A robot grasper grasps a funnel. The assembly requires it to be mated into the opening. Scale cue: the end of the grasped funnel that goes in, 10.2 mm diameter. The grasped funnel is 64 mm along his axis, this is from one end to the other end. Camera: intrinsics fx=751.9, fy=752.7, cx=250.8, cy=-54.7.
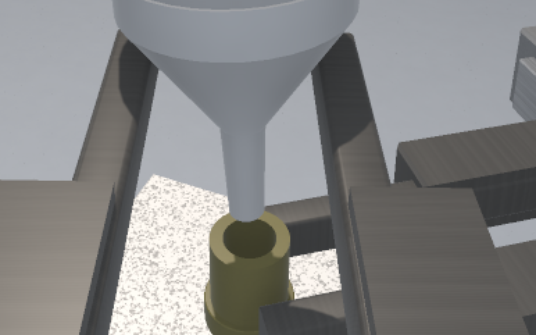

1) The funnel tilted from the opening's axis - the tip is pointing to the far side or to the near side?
near side

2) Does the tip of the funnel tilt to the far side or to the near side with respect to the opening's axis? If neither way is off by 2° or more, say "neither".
neither

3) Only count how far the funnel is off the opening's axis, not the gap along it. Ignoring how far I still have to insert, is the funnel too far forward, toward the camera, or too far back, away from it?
It's too far back.

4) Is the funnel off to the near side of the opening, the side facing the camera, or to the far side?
far

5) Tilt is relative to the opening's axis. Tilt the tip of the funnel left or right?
Left

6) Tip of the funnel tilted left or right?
Right
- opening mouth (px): (249, 237)
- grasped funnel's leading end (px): (246, 209)
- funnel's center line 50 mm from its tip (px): (237, 17)
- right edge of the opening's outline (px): (276, 237)
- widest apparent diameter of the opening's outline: 54 px
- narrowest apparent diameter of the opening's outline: 40 px
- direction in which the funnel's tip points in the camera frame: [0.04, 0.93, 0.37]
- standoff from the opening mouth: 6.8 mm
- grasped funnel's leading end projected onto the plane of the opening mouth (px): (246, 231)
